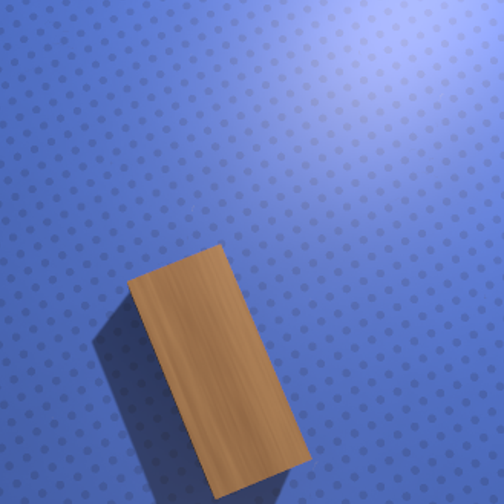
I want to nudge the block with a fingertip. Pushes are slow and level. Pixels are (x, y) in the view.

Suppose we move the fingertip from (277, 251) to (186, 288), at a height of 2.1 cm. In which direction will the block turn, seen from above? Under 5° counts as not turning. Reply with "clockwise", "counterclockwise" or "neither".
counterclockwise

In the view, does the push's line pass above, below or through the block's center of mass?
Above it

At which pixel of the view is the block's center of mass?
(215, 370)
